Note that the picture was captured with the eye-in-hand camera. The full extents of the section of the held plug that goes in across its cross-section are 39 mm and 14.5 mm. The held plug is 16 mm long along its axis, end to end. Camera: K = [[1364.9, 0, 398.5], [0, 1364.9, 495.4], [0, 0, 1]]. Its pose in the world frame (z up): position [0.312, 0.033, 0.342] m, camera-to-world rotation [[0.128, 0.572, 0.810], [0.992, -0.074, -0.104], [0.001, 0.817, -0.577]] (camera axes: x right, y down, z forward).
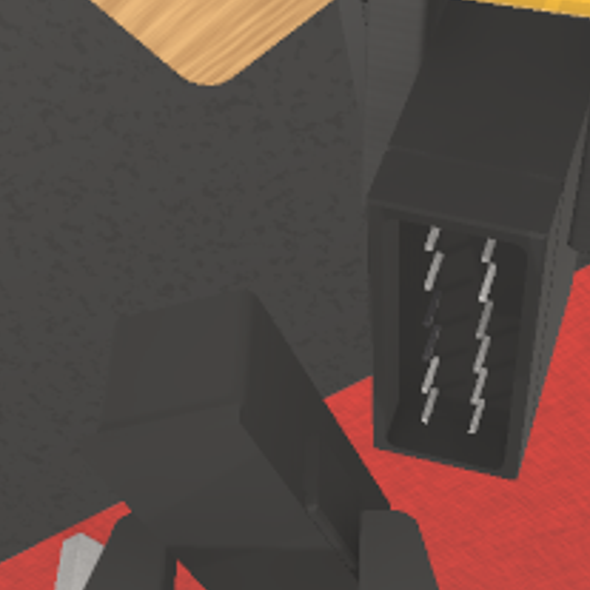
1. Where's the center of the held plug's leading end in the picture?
(264, 421)
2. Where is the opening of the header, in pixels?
(448, 357)
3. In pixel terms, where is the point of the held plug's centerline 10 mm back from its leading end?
(259, 503)
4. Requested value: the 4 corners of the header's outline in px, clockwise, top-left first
(381, 216), (529, 246), (503, 472), (385, 444)
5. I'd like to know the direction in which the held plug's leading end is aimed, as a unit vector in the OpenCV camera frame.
[0.00, -0.84, 0.55]
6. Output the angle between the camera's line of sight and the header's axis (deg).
52
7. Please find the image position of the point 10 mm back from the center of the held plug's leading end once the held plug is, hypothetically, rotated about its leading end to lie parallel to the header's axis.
(231, 500)
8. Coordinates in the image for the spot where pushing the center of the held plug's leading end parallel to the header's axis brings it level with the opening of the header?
(318, 293)
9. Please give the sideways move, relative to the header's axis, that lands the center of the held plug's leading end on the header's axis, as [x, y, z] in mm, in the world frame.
[7.9, 13.5, 3.9]
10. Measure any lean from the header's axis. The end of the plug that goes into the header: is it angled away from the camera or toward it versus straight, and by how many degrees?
Away from the camera, 4°
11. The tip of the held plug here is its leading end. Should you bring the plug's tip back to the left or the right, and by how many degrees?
The right, 15°
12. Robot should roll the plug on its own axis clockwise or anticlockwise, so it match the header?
clockwise
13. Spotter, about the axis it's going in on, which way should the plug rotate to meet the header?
Clockwise
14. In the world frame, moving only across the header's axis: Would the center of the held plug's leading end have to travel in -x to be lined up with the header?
no
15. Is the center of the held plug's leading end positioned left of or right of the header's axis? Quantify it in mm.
16.0 mm left
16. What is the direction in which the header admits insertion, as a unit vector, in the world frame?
[0.00, 0.28, -0.96]
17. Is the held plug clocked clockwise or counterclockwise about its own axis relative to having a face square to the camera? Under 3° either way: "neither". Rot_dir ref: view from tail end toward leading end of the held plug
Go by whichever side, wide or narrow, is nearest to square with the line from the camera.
counterclockwise
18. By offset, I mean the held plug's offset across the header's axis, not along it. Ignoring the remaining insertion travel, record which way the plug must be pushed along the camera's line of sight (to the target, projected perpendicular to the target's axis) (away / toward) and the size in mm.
Away, 2.2 mm
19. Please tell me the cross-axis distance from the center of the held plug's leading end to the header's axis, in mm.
16.1
